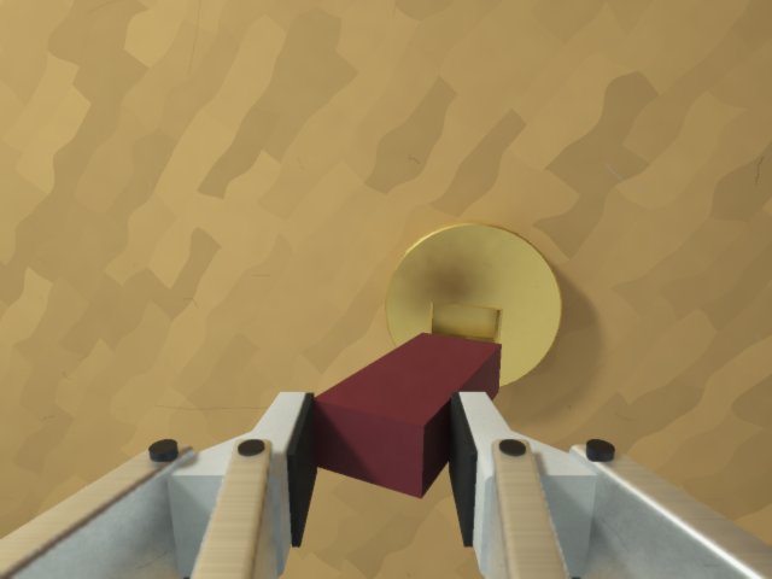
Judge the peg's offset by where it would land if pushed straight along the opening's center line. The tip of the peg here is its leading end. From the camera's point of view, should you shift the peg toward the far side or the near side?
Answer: The far side
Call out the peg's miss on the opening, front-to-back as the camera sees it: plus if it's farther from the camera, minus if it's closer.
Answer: -1.5 mm
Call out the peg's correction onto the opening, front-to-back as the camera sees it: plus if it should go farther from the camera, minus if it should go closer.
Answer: +1.5 mm
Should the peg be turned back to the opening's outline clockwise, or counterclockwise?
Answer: clockwise
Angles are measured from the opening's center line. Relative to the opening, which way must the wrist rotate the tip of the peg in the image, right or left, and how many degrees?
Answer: Left, 18 degrees
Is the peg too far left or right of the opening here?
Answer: left
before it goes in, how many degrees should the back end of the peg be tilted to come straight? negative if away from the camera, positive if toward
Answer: -4°
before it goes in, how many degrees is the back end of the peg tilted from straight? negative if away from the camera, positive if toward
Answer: +4°
